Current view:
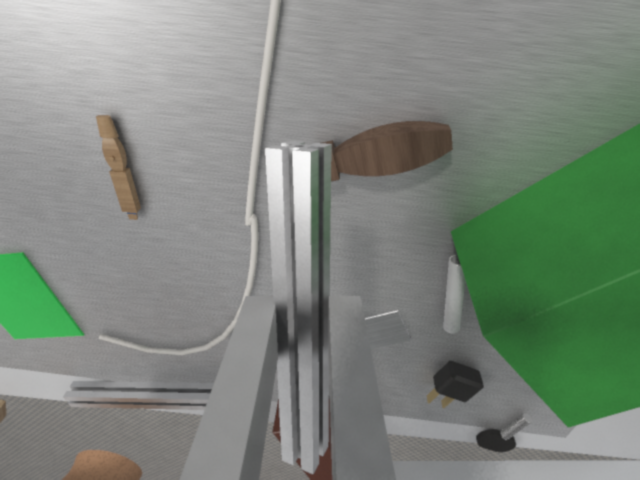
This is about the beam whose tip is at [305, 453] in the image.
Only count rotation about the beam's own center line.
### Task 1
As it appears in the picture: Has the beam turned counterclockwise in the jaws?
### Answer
No
